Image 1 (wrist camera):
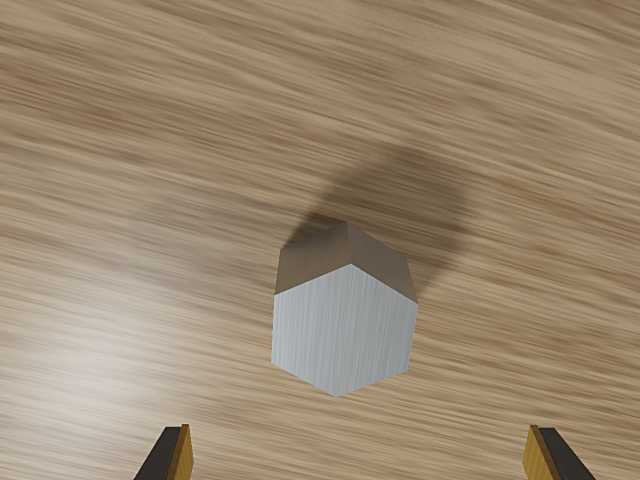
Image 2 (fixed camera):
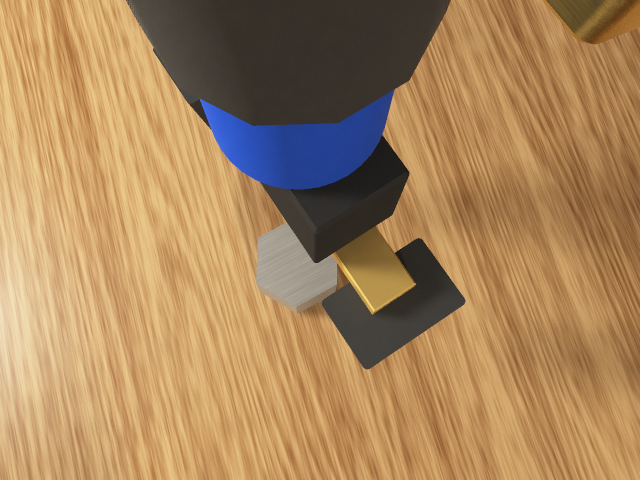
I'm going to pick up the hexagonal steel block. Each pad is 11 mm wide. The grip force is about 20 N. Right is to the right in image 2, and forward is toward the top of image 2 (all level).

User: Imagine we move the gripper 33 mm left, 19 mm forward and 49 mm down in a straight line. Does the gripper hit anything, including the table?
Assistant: Yes
